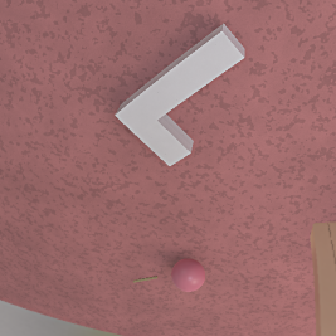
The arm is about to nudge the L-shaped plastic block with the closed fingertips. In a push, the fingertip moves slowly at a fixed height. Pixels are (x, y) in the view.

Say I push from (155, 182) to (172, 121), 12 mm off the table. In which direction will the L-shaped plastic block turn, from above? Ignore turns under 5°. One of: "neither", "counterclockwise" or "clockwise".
counterclockwise
